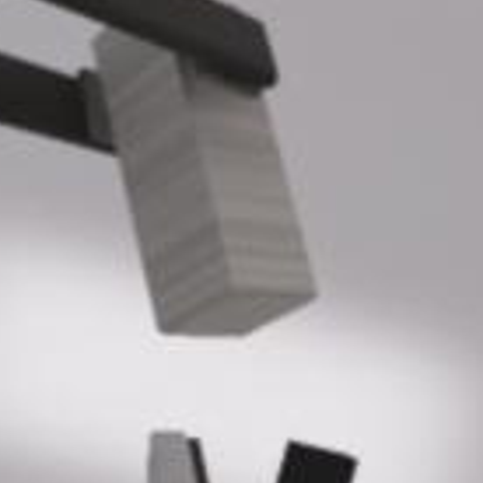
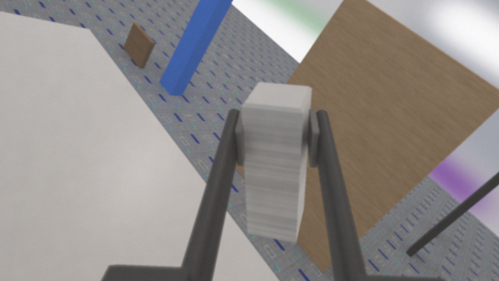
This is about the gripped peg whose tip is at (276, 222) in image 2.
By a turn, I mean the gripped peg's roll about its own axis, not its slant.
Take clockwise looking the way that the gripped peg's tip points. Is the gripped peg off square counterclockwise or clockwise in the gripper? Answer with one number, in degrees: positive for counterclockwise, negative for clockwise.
-11.6

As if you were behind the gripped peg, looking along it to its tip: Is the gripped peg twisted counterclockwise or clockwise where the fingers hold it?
clockwise

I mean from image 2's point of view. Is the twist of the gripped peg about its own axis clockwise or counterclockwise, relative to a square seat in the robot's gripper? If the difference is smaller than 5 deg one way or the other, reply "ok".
clockwise
